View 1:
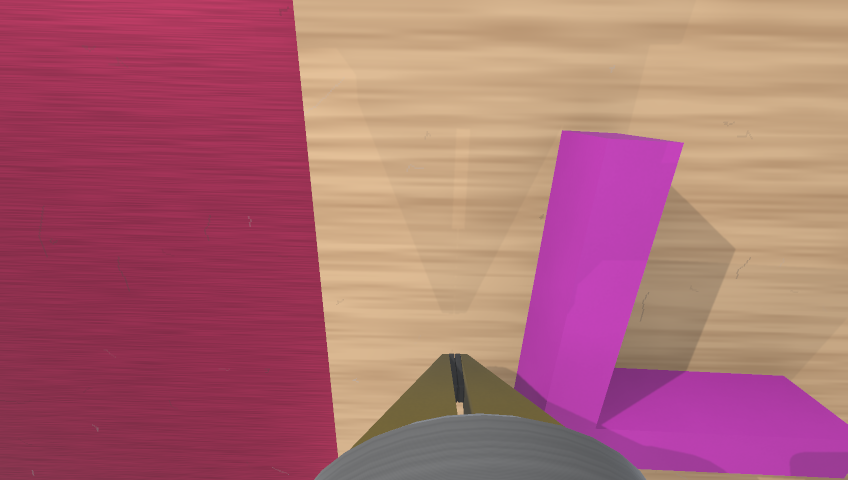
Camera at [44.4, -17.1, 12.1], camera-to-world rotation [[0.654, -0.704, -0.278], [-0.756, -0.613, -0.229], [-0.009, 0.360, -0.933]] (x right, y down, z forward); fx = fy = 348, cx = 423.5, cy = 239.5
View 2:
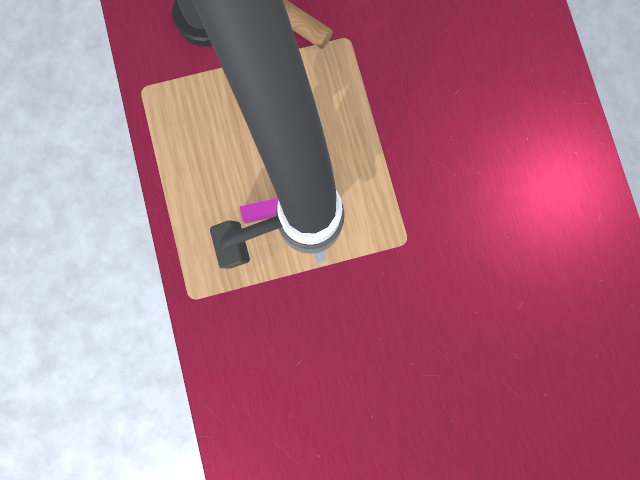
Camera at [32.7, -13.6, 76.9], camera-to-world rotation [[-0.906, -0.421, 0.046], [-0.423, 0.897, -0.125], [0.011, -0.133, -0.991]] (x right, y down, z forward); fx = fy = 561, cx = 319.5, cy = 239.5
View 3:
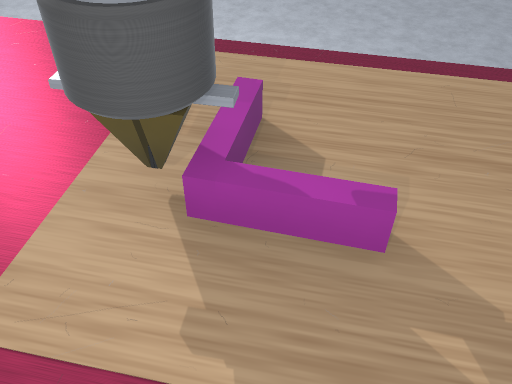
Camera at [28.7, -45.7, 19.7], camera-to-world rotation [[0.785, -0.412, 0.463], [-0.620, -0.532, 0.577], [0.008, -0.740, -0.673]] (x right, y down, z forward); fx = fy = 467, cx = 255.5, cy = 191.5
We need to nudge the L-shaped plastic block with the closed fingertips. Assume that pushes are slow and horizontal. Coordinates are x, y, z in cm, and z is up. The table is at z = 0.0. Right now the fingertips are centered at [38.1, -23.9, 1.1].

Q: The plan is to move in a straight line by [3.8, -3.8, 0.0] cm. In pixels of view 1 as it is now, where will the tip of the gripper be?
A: [595, 353]

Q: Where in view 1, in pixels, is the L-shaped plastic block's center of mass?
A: [631, 361]

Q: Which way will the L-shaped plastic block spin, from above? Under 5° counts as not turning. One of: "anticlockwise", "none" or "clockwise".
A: none
